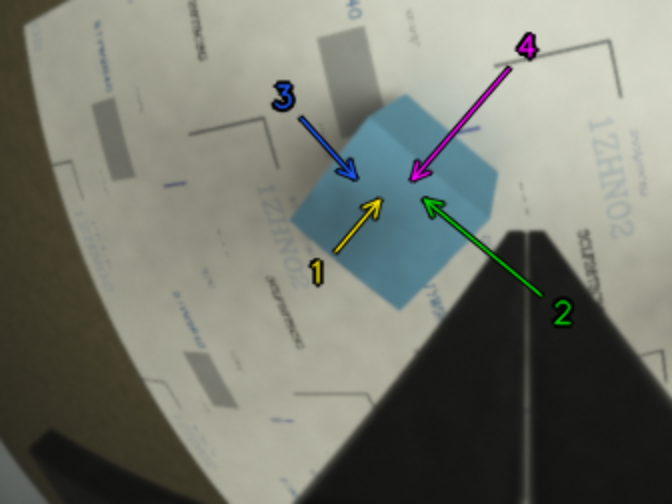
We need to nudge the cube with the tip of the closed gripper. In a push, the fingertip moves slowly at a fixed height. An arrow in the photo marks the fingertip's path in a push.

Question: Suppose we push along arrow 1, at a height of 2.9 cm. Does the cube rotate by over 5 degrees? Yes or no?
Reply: Yes
